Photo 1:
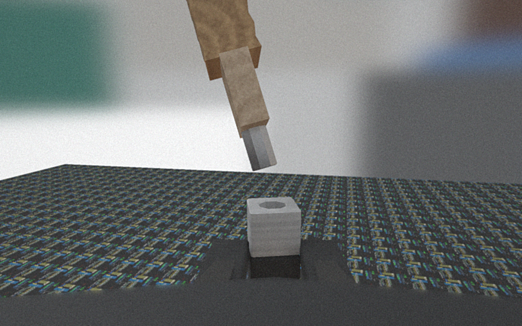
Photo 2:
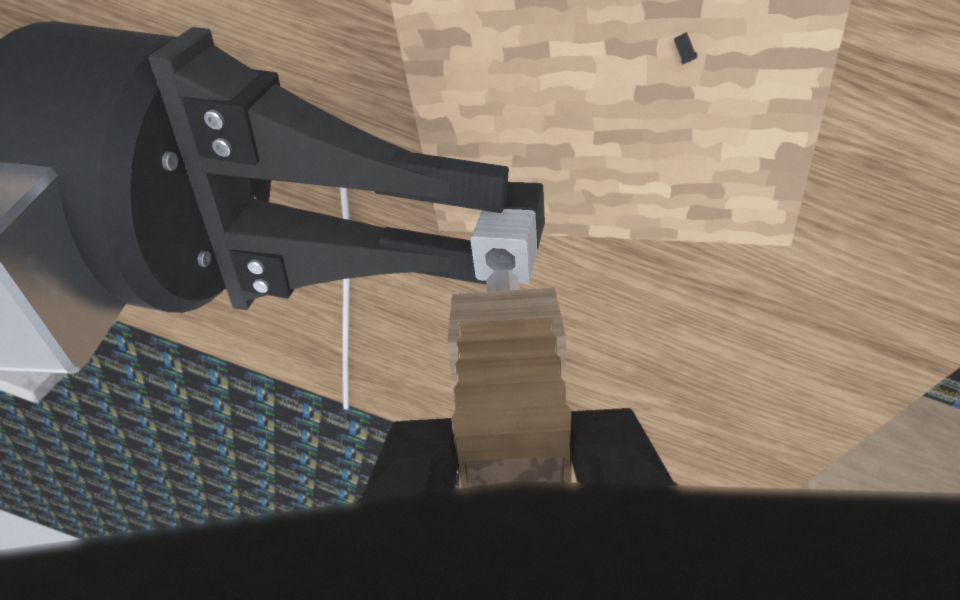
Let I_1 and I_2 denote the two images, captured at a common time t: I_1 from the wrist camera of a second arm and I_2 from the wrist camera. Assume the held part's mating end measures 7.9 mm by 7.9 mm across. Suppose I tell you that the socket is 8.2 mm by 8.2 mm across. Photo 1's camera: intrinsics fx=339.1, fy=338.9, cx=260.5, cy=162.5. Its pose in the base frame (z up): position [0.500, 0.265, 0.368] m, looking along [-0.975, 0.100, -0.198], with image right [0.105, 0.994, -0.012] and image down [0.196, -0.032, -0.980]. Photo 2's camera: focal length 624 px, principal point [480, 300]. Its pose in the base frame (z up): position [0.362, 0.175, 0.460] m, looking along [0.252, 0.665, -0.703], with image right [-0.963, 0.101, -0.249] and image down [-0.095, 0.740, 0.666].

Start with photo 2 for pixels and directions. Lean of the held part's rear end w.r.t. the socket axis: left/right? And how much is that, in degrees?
right, 9°
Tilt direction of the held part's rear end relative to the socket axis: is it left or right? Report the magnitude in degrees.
right, 9°
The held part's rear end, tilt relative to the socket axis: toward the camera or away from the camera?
toward
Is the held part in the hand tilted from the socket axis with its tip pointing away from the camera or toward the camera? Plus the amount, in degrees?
away, 19°
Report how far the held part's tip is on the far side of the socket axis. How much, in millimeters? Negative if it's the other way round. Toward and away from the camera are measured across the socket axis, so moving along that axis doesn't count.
-3
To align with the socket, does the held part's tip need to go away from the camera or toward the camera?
away
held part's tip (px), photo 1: [264, 167]
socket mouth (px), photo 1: [272, 204]
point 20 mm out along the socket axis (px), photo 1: [272, 140]
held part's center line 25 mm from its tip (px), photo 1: [242, 92]
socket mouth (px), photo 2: [499, 261]
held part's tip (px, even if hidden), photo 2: [502, 283]
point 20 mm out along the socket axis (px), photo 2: [483, 312]
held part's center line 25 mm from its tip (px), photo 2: [505, 333]
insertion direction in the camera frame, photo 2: [0.23, -0.67, 0.71]
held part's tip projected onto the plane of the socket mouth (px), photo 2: [511, 256]
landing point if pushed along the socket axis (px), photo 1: [265, 201]
